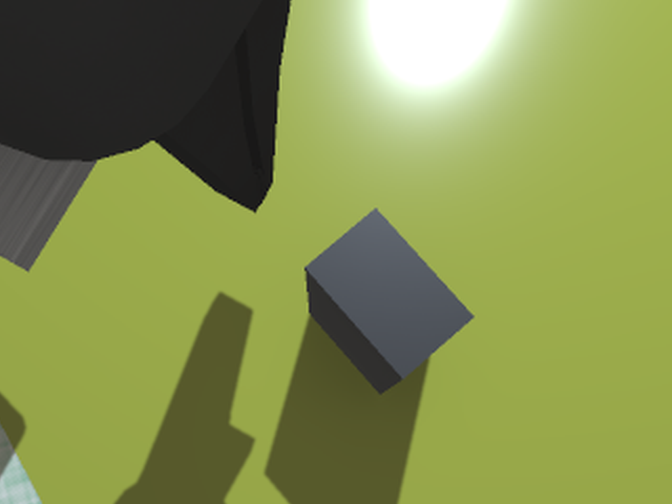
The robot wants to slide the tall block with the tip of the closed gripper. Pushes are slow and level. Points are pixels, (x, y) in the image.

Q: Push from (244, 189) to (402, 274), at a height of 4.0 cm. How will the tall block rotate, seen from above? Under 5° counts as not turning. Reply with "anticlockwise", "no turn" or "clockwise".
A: clockwise
